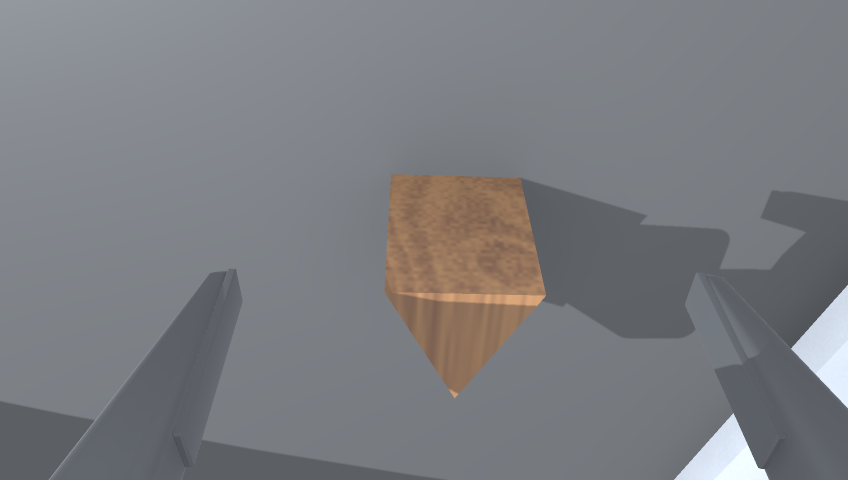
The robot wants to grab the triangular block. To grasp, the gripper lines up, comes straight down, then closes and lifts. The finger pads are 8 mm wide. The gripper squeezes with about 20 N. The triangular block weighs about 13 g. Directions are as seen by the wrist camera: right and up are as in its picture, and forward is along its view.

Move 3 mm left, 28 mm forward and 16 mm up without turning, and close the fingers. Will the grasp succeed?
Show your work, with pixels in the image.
Open fingertips: (258, 207) and (626, 211)
Their height above the table: 13 mm
Way in: clear.
The fingers overlap it by 29 mm from their tips.
Width at the pads: 31 mm
Once gripped, the pads press on it head-on.
Weight: about 13 g
Center of mass: (456, 265), 10 mm horizontally from the middle of where it's gripped
The pads can hold that.
Answer: Yes.

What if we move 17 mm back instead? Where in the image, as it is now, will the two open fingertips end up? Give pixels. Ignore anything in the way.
(211, 291) and (730, 295)

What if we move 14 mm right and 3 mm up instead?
(316, 271) and (765, 274)

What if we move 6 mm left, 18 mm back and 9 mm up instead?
(172, 233) and (696, 238)

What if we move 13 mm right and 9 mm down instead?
(309, 332) and (758, 335)
